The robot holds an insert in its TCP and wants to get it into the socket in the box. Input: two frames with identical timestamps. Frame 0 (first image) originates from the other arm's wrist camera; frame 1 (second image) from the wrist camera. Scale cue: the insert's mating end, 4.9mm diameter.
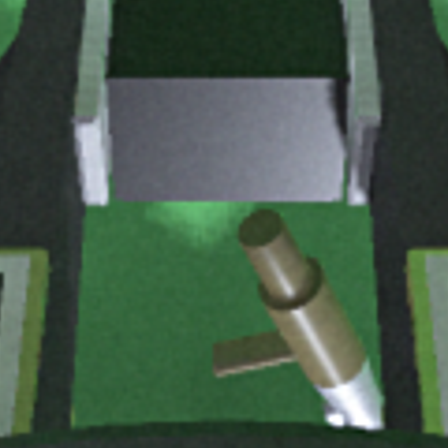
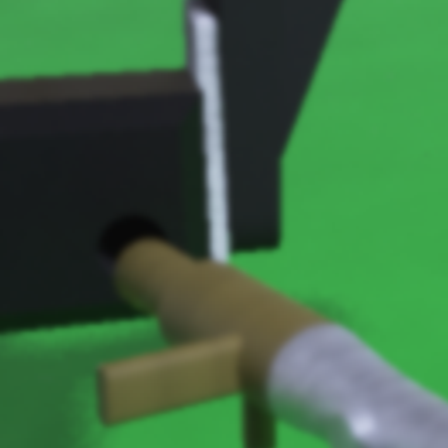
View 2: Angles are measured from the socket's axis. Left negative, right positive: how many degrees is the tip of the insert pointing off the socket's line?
-19.9°
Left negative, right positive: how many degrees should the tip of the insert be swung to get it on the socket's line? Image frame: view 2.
19.9°
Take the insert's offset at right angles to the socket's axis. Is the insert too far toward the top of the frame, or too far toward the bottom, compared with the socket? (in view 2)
Too far toward the top
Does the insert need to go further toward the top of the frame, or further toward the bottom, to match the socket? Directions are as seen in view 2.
Further toward the bottom
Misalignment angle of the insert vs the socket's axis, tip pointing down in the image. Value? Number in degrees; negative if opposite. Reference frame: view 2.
-4.6
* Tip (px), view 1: [260, 228]
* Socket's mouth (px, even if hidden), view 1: [262, 125]
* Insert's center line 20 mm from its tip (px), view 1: [320, 334]
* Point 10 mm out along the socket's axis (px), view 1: [260, 201]
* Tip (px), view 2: [144, 271]
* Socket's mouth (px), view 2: [132, 247]
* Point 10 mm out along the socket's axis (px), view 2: [143, 277]
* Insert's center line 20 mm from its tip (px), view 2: [276, 351]
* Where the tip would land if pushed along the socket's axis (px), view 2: [131, 233]
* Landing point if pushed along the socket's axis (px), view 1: [262, 133]
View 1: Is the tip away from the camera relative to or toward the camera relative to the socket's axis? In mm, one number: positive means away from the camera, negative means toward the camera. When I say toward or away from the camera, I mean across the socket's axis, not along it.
-1.1
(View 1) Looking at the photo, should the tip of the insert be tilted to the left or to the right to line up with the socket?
To the right.
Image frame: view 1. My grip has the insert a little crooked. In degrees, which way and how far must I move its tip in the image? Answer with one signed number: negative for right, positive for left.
-19.7°
